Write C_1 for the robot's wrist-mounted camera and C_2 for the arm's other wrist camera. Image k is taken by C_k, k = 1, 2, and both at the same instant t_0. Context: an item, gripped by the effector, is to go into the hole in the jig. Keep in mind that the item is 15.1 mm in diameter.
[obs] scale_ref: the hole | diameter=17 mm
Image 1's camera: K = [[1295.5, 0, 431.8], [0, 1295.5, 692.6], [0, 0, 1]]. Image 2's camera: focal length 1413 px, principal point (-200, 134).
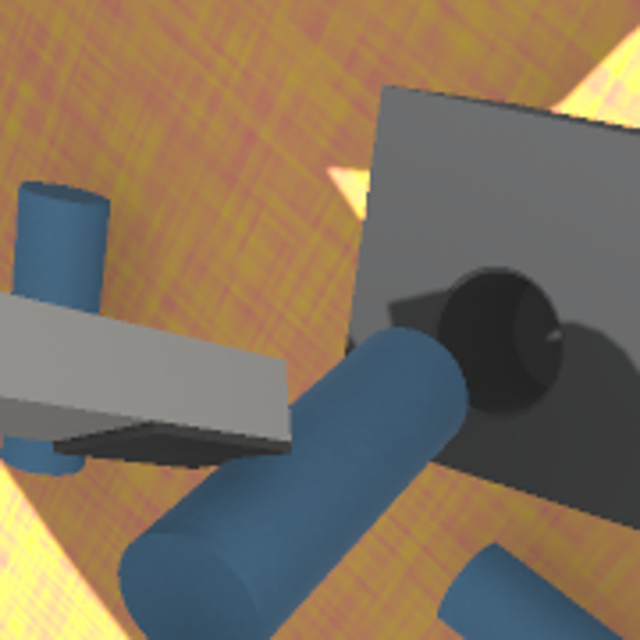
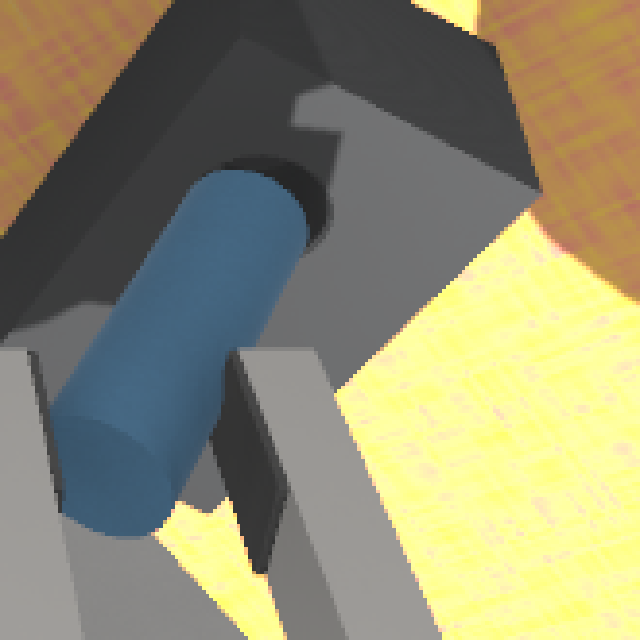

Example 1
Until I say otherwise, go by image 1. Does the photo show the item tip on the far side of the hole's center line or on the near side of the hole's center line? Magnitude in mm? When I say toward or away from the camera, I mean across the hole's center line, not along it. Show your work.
Image 1: tip at (408, 389), hole at (495, 344)
Image 2: tip at (244, 222), hole at (258, 212)
Let g be the gap along the axis, d the offset away from image 1's camera, and s the offset downward in image 1
s ≈ 3.0 mm
In image 1 it looks 10.9 mm out along the axis: 0.46 g + 0.89 d - 0.02 s = 10.9
In image 2 it looks 1.2 mm out along the axis: 0.59 g - 0.8 d - 0.15 s = 1.2
Solving: g = 11.5 mm, d = 6.4 mm
Answer: 6.4 mm to the far side
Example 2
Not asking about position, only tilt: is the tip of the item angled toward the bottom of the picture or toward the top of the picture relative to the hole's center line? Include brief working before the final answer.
Tip at (408, 389)
30 mm back along its center line: (284, 511)
If it were straight, that would be at (255, 424)
The difference has a component of 91.6 px toward the bottom of the picture
At about 10.18 px/mm, that's 91.6 / 10.18 = 9.0 mm
Its back end leans asin(9.0 / 30) = 17° that way, so its tip points toward the top of the picture
Answer: up
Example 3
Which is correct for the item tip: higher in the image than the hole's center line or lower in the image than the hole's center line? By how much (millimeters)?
3.0 mm lower
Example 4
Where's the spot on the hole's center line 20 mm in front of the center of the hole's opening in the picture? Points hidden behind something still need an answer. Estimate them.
(412, 360)
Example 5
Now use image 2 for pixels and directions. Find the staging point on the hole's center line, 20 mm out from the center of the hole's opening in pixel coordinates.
(262, 310)
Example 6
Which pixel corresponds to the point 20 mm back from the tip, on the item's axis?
(191, 315)
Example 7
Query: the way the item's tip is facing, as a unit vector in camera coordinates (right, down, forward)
[0.52, -0.48, 0.71]
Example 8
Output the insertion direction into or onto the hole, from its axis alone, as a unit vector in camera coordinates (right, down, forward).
[0.24, -0.54, 0.80]
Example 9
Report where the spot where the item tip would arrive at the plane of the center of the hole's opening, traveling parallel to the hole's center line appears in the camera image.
(243, 170)
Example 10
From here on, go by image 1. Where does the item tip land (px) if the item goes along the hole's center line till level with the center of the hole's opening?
(455, 378)
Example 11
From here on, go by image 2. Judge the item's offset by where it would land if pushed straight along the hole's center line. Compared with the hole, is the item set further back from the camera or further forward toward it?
Further forward
